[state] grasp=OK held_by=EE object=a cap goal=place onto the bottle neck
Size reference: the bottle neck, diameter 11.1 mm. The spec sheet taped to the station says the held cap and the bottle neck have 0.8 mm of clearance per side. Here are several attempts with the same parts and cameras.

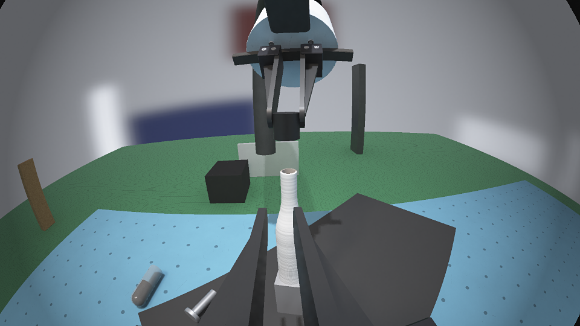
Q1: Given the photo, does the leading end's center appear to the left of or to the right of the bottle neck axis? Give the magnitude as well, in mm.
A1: Left, 0.5 mm
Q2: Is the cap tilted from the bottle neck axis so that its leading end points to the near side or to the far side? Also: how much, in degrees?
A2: 0 deg
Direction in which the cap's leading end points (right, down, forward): [0.03, 0.94, 0.35]

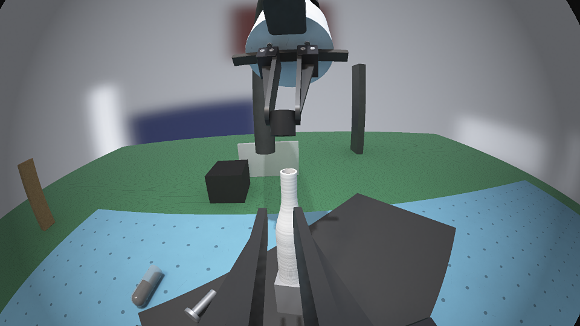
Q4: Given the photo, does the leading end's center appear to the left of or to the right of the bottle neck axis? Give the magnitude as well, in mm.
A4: Left, 2.9 mm
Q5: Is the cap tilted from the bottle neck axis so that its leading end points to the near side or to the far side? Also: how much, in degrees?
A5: Near side, 14 deg
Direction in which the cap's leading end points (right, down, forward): [0.01, 0.99, 0.12]

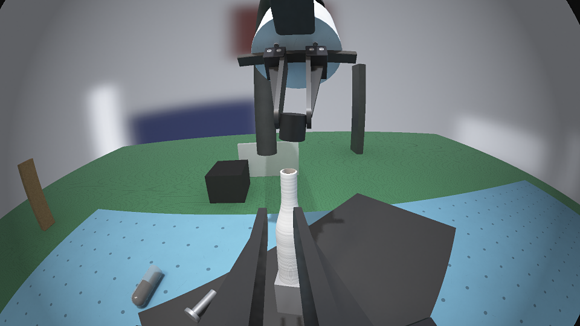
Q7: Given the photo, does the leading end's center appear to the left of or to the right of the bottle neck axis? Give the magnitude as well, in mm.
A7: Right, 2.6 mm
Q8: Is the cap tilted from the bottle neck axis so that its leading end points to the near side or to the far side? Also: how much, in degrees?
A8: 0 deg
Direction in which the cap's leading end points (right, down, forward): [-0.07, 0.93, 0.36]

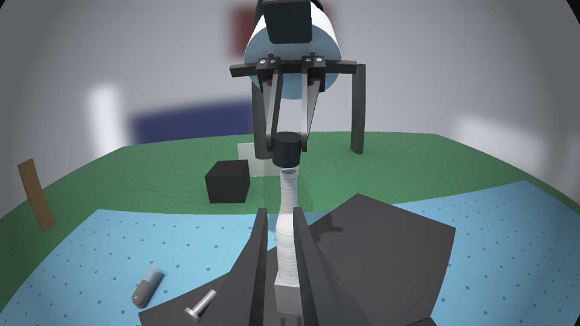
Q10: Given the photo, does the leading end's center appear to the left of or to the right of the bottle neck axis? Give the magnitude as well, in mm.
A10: Left, 1.4 mm
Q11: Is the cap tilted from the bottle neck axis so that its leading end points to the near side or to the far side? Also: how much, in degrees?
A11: Far side, 11 deg
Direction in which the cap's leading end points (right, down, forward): [-0.06, 0.85, 0.52]

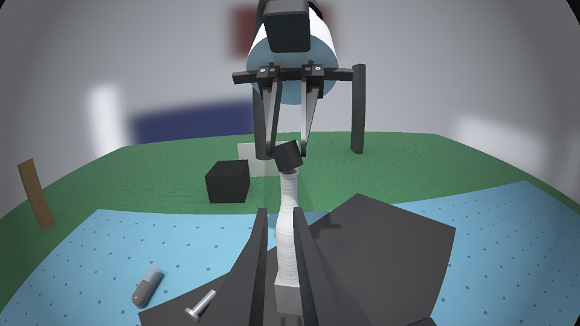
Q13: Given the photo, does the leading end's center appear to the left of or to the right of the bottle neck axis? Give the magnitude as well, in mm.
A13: Right, 1.8 mm
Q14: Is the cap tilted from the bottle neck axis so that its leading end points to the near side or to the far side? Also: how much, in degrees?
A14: Near side, 12 deg
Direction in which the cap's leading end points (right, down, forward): [0.33, 0.94, 0.14]

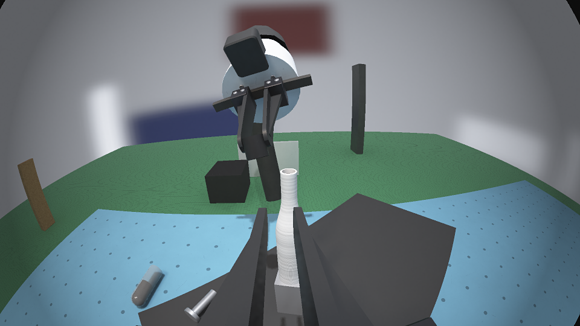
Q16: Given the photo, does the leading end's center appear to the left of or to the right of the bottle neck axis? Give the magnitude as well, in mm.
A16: Left, 20.3 mm
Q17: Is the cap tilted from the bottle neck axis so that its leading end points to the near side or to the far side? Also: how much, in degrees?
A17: Near side, 15 deg
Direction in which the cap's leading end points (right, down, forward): [0.23, 0.97, 0.11]

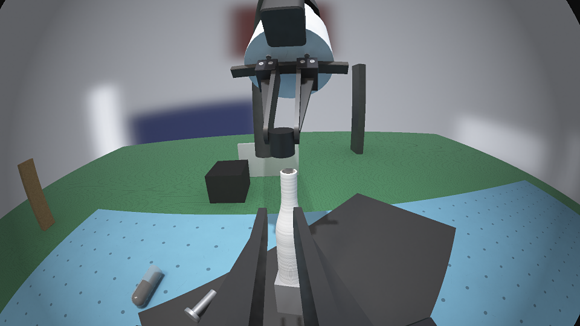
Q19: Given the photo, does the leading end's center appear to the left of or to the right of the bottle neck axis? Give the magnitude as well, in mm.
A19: Left, 3.6 mm
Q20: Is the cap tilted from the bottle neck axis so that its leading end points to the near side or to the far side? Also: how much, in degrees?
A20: Far side, 5 deg
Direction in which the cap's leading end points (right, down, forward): [0.05, 0.90, 0.43]

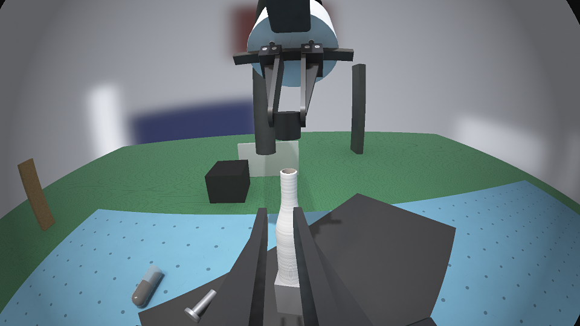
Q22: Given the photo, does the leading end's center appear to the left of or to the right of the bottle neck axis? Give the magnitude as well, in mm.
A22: 0.0 mm
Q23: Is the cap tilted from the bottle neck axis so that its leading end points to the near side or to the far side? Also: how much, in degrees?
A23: 0 deg
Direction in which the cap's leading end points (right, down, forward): [0.03, 0.94, 0.35]
